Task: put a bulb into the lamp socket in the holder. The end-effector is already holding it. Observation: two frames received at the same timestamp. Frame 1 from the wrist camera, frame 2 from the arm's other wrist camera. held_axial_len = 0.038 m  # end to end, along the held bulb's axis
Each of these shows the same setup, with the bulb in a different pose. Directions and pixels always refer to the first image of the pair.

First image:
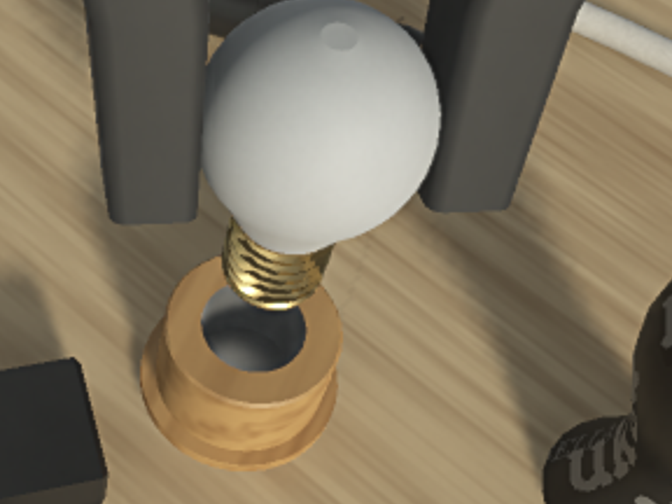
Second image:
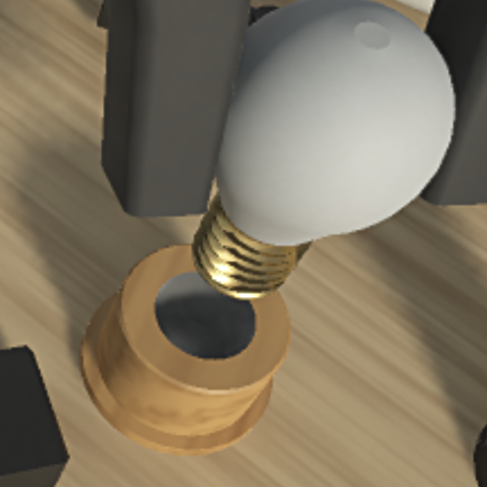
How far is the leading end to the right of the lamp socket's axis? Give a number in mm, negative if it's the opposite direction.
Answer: 0

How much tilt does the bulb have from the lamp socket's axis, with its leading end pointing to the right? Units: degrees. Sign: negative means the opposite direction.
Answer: 0

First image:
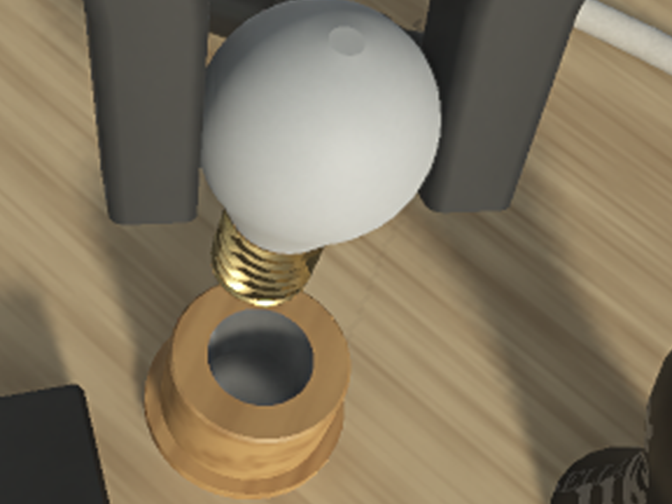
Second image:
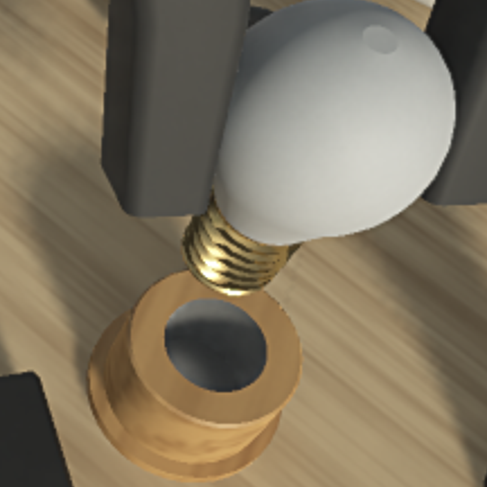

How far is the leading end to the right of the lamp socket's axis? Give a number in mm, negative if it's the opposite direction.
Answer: -4

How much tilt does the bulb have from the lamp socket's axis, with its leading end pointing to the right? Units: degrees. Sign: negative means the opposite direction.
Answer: -2

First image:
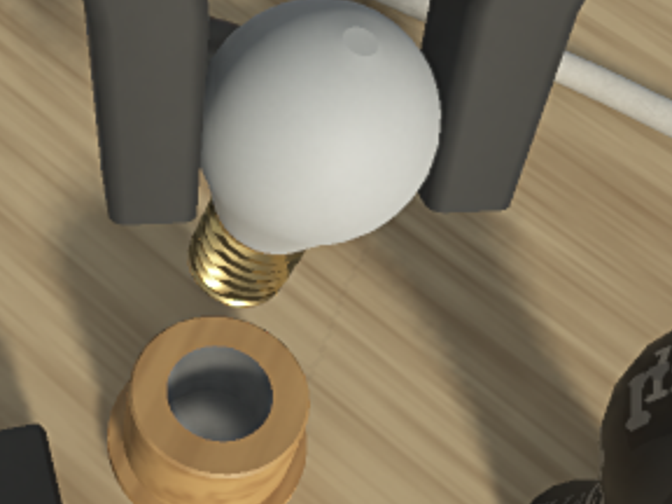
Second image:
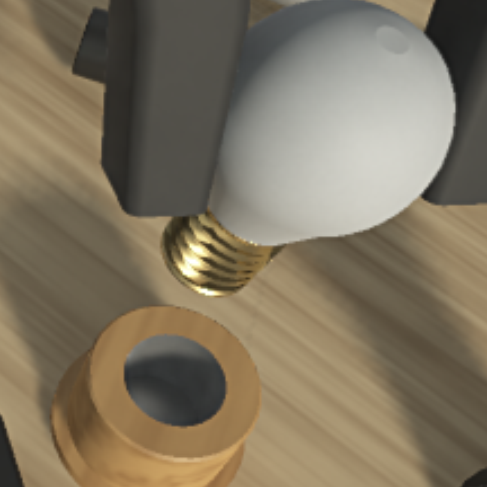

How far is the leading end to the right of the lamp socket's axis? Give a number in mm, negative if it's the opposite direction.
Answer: -2

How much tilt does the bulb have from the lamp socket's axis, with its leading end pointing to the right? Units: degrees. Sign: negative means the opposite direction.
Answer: -9

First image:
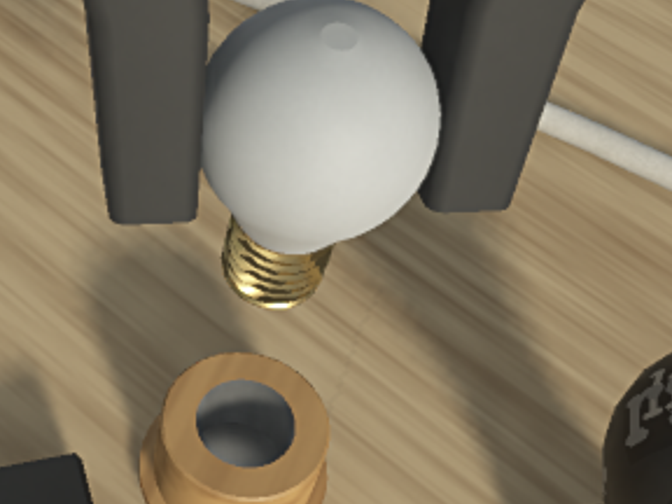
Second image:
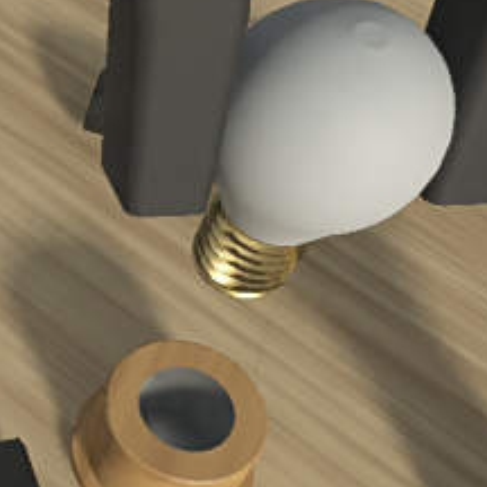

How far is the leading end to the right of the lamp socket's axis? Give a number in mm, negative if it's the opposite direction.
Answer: -2

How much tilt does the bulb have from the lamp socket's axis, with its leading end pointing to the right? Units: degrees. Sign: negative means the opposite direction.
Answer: -1

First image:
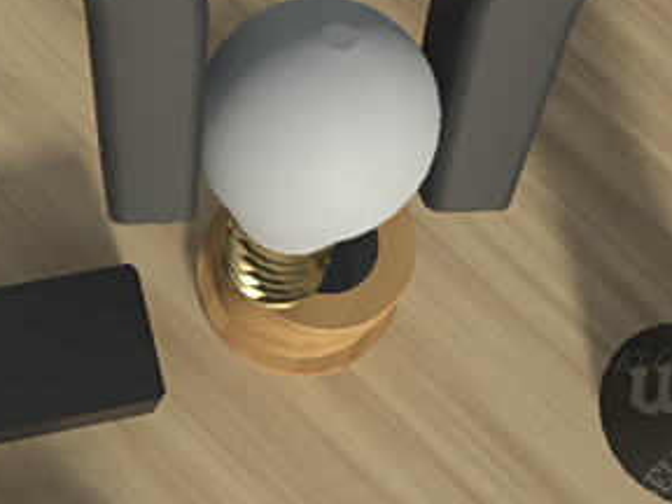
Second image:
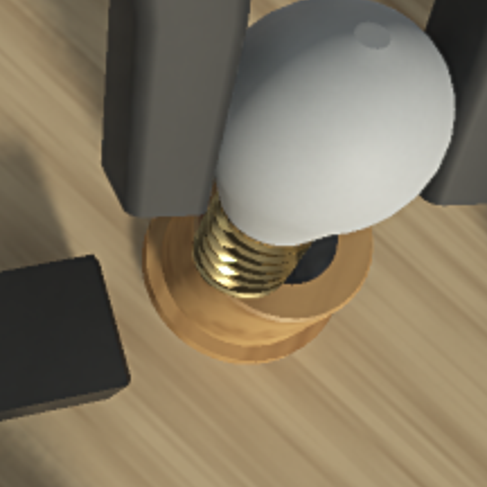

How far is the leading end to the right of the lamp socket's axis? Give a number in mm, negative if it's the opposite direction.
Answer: -7

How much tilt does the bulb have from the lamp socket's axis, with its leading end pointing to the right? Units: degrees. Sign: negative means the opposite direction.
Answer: 1
